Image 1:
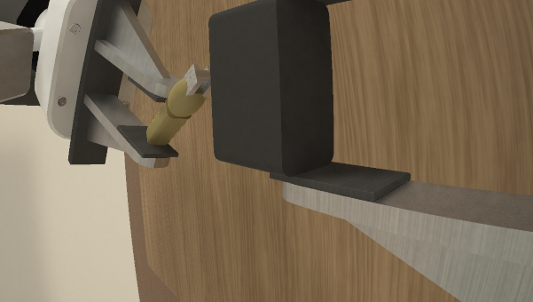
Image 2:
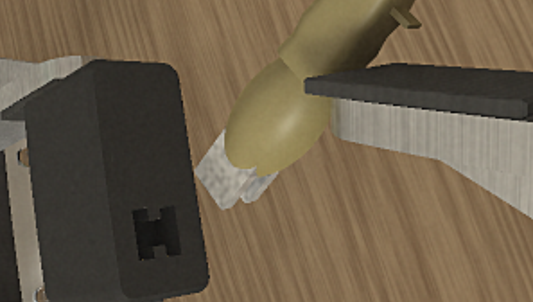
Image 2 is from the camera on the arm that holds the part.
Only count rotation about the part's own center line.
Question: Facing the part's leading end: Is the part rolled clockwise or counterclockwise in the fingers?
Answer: counterclockwise

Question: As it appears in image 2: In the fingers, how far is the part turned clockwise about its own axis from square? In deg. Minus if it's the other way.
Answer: 7
